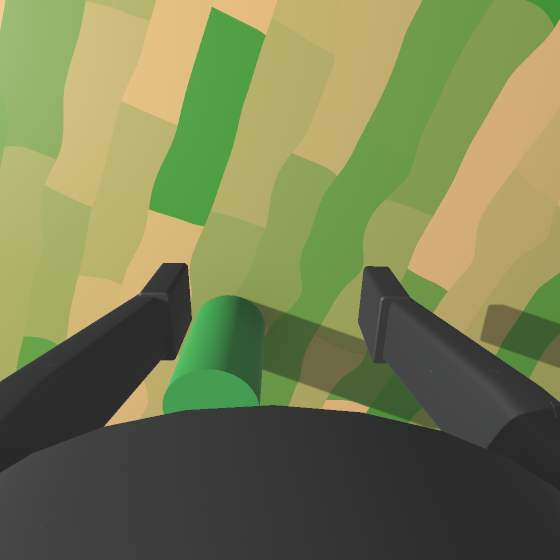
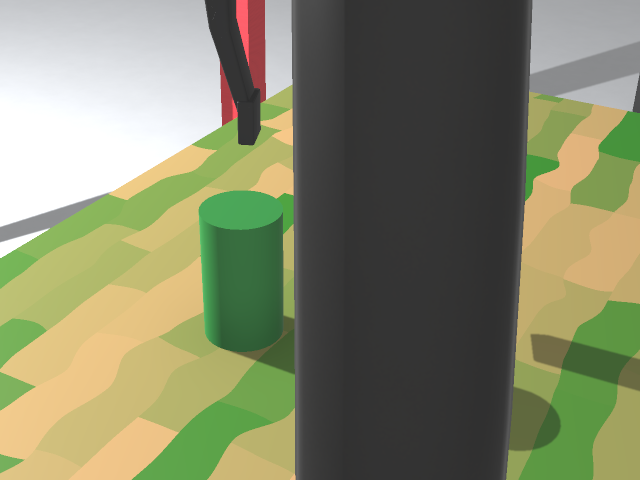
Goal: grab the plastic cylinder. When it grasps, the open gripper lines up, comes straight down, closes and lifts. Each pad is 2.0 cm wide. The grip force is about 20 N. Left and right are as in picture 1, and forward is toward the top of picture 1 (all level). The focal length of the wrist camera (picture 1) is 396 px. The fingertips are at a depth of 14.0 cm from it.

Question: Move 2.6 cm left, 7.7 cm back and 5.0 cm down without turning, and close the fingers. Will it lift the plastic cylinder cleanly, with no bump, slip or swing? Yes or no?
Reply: Yes
